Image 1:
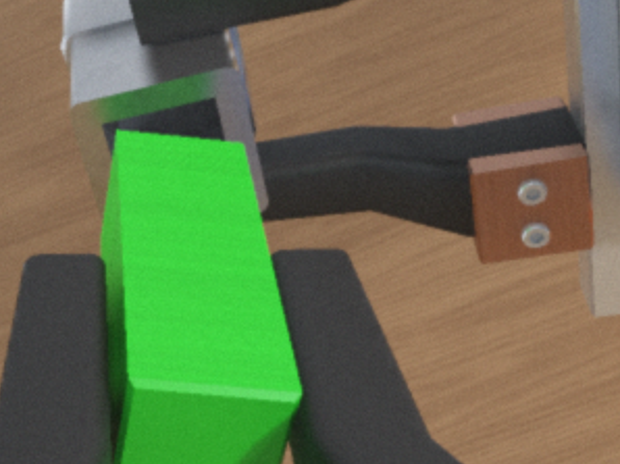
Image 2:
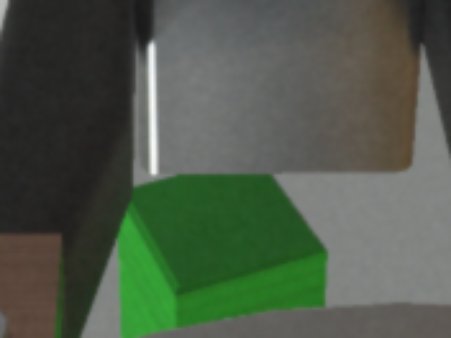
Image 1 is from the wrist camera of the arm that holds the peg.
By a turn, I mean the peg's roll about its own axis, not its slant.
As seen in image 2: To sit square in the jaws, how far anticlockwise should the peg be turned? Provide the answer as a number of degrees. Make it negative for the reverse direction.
-8
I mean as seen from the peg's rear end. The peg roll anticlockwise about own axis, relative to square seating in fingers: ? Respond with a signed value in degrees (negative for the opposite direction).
-8
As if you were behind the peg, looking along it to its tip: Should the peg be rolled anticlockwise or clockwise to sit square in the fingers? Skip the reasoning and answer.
Anticlockwise
